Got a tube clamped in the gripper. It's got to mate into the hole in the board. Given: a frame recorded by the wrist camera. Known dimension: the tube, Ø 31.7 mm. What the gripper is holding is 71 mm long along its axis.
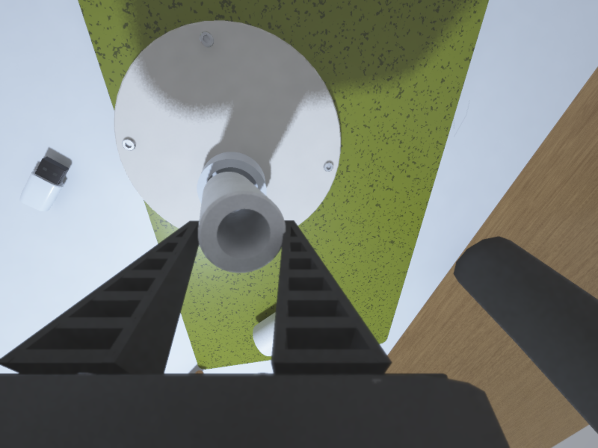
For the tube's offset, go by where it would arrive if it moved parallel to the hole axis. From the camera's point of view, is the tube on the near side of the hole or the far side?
The far side.
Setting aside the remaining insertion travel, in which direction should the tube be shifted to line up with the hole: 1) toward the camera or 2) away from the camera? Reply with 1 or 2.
1
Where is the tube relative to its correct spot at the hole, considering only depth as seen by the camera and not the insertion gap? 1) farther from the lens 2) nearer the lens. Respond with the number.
1
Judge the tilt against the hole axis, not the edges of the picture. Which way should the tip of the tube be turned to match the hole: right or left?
Right
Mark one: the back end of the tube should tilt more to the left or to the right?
left
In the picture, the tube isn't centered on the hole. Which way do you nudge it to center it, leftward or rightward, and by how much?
Rightward, 1.1 mm
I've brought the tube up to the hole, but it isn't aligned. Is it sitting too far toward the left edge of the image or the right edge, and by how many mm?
The left edge, 1.1 mm
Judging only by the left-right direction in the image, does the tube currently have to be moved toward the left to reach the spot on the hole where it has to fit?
No
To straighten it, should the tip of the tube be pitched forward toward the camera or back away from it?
The tip should be pitched forward toward the camera.
